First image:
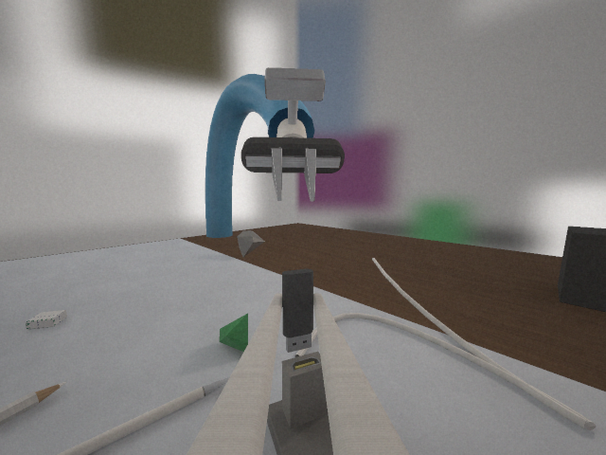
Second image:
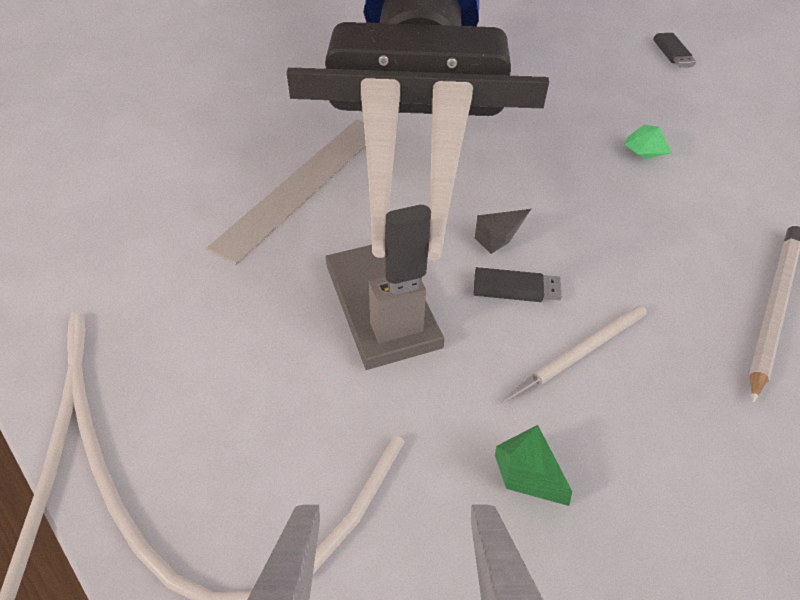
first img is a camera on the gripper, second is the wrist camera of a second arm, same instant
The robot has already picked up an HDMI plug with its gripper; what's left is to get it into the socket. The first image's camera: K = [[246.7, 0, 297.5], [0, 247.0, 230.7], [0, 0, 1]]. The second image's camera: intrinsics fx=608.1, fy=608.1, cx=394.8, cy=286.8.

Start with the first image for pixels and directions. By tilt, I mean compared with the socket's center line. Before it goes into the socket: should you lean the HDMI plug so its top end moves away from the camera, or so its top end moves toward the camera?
toward
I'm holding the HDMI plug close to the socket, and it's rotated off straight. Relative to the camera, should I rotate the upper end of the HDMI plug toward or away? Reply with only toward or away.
toward
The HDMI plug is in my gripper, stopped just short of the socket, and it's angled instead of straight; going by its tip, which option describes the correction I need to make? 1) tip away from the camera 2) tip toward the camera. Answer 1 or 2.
1
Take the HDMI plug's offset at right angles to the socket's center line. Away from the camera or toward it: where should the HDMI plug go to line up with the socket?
Toward it
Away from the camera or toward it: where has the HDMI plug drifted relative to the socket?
Away from it
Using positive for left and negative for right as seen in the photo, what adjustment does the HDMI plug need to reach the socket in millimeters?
-3.8 mm
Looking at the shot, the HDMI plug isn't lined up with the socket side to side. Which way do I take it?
Right
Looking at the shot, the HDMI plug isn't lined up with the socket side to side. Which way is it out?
Left
